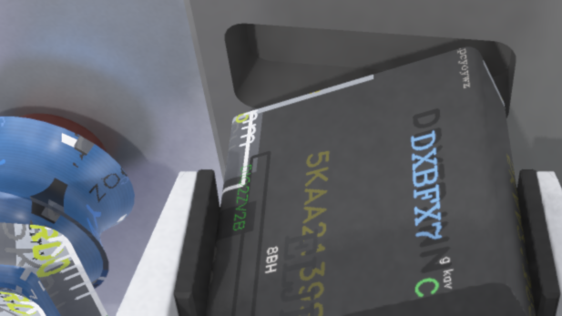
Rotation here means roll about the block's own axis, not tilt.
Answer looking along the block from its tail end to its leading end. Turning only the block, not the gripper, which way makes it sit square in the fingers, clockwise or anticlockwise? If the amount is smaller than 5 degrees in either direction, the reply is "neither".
Clockwise

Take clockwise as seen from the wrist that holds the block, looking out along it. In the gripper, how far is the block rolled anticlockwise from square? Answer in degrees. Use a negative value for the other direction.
23

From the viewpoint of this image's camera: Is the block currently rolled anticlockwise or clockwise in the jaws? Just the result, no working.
Anticlockwise
